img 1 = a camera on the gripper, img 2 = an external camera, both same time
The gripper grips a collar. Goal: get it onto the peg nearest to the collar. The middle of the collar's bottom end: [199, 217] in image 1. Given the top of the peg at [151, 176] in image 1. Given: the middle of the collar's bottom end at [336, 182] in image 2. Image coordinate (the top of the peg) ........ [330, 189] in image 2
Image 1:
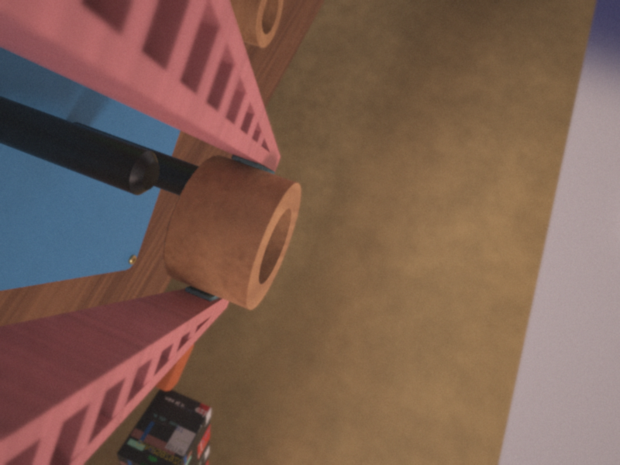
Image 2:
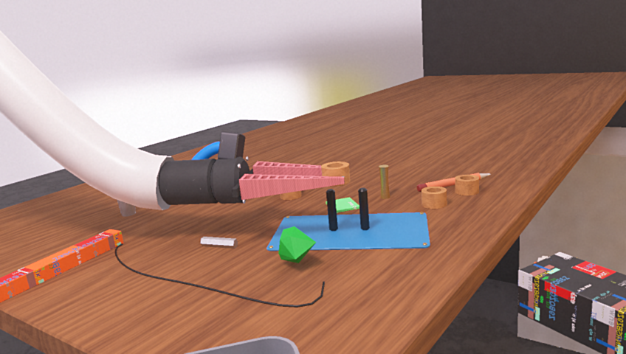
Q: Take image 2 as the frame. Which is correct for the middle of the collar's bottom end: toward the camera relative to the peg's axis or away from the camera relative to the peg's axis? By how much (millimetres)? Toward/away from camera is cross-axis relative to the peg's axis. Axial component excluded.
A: toward, 7 mm
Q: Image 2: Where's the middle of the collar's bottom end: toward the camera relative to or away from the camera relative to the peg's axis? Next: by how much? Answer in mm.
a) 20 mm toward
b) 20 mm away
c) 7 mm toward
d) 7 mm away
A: c
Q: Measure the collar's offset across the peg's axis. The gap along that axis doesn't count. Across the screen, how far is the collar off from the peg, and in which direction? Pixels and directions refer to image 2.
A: 8 mm to the right
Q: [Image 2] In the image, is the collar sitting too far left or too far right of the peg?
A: Right
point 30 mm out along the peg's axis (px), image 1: [269, 220]
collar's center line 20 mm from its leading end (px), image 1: [273, 245]
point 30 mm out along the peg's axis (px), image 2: [328, 165]
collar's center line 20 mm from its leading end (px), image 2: [335, 165]
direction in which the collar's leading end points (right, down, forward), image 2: [0.09, 0.96, 0.28]
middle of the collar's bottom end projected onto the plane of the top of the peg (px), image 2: [337, 191]
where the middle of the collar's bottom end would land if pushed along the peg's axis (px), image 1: [160, 202]
